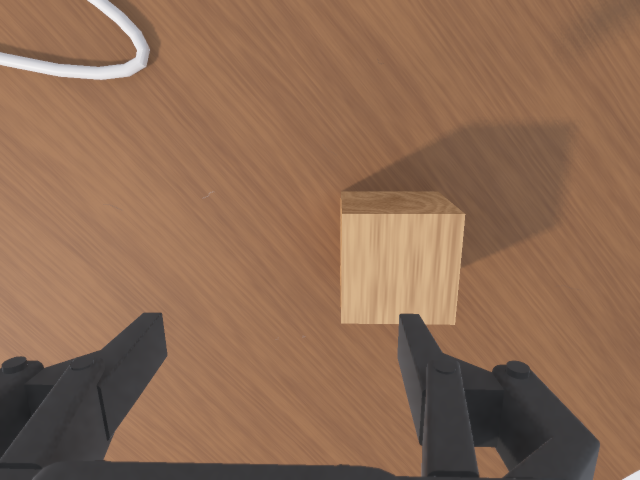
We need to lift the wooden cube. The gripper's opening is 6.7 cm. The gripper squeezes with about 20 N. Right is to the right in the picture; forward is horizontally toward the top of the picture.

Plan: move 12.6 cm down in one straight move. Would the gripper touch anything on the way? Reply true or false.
true
